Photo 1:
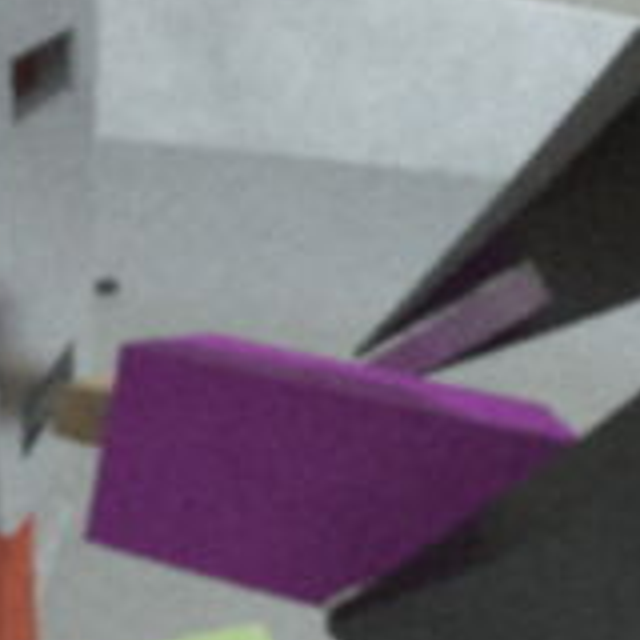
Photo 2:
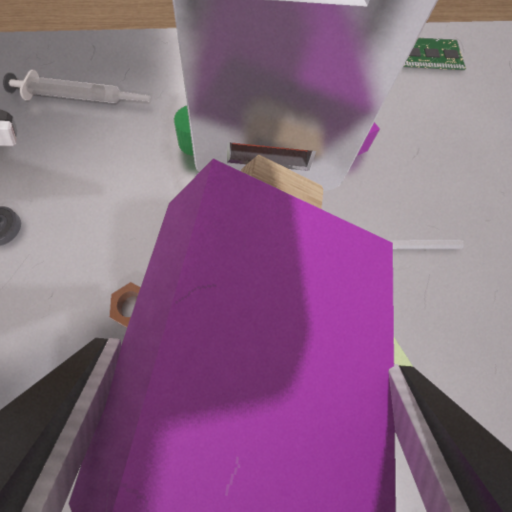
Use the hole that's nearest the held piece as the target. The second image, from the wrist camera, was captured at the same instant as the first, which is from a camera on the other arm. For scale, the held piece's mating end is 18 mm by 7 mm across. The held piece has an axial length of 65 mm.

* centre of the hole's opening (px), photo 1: (49, 396)
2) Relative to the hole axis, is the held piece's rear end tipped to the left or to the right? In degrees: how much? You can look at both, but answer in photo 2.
left, 5 degrees
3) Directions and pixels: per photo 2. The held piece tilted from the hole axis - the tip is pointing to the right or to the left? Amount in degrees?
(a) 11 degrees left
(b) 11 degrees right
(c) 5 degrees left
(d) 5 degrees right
d
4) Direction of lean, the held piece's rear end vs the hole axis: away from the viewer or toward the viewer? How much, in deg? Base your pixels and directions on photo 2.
toward, 2 degrees
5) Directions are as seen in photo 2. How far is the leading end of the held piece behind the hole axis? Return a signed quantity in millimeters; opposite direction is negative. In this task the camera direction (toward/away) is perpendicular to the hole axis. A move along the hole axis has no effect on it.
+3.1
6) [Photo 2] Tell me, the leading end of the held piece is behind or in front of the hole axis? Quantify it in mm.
behind, 3.1 mm
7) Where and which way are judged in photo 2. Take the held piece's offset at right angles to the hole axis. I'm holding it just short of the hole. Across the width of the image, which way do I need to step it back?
To the left.
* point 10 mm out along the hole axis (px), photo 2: (266, 195)
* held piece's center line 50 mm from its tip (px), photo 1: (431, 488)
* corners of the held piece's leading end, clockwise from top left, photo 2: (243, 166), (258, 154), (321, 185), (304, 195)
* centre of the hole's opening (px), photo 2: (269, 157)
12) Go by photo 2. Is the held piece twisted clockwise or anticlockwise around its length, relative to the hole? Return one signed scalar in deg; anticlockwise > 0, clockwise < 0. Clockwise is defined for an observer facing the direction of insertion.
-27
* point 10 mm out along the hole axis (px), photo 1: (119, 410)
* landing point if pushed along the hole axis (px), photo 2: (283, 165)
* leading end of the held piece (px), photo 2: (282, 176)
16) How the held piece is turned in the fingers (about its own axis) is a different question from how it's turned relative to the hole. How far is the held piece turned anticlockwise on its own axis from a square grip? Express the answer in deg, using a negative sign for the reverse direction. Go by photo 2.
-27
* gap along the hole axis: 3.0 mm
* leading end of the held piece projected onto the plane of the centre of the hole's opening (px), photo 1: (59, 398)
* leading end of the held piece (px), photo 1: (78, 402)
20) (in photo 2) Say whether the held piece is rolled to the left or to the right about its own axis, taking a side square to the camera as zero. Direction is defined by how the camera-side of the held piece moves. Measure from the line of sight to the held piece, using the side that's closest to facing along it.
right
